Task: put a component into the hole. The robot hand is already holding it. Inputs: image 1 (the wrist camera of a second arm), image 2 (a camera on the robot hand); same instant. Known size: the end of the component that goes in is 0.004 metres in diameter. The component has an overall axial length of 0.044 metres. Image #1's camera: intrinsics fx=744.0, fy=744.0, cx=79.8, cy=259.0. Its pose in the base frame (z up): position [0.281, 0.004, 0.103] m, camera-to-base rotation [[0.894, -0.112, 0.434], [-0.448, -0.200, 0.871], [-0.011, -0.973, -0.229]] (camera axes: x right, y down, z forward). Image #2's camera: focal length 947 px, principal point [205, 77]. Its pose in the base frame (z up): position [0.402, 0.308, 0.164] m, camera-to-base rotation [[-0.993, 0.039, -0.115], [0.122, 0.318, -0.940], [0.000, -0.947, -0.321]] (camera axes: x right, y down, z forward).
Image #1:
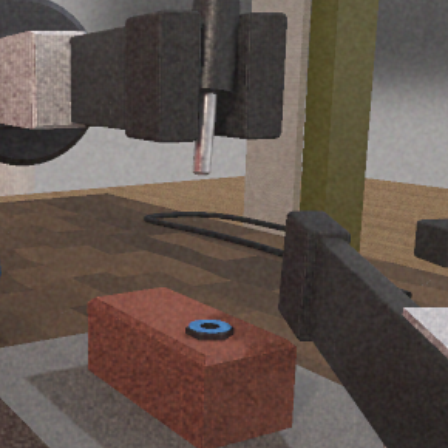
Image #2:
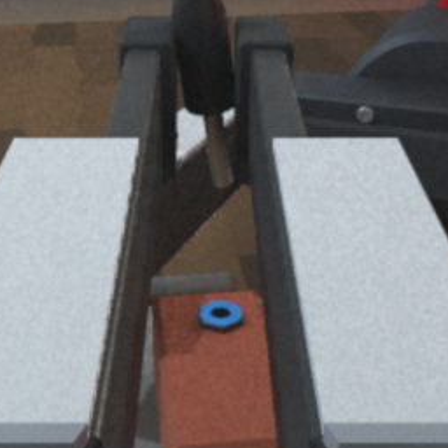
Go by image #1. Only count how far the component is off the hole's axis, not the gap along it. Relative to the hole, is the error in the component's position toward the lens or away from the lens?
Away from the lens
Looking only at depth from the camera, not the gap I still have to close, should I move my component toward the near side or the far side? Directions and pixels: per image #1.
Toward the near side.
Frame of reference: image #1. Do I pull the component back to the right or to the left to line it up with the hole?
right
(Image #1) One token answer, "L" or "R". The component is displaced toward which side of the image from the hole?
L
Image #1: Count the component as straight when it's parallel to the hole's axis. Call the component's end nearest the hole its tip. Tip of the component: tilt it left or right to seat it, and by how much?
Right by 3.5°
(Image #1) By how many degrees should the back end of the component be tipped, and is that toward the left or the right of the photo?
3.5°, toward the left.
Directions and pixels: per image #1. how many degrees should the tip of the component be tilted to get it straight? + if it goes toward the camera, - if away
-9.0°
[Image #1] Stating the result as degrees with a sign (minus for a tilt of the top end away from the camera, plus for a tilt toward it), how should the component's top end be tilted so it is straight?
+9.0°
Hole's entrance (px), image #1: [209, 326]
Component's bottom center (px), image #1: [201, 174]
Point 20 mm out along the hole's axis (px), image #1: [212, 238]
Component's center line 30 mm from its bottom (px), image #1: [213, 35]
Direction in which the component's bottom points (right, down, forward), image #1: [-0.08, 0.99, 0.09]
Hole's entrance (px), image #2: [220, 312]
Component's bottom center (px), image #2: [222, 184]
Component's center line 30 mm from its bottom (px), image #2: [203, 46]
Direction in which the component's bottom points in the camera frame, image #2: [0.13, 0.90, 0.42]
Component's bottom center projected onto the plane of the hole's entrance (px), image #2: [221, 327]
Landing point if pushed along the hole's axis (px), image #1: [197, 319]
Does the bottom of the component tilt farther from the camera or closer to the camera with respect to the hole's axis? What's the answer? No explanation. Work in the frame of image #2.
Farther
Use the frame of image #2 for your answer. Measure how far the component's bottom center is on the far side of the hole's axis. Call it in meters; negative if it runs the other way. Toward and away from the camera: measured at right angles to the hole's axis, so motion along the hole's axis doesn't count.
-0.0055
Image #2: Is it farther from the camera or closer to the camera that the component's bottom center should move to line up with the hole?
Farther
